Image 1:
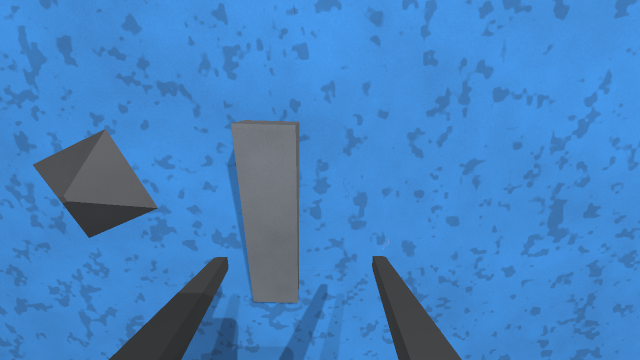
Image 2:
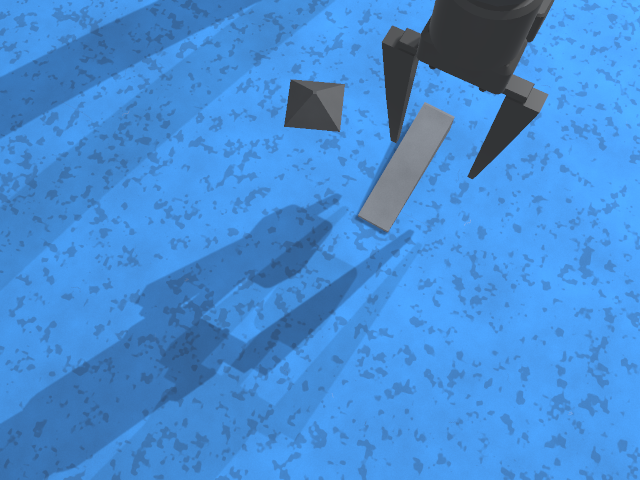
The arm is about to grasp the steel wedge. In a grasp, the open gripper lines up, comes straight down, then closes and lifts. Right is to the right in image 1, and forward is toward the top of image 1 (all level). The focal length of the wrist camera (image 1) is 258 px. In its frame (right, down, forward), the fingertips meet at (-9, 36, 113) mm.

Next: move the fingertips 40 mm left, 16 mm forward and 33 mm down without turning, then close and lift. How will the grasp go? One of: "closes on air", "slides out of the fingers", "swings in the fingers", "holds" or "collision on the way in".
collision on the way in
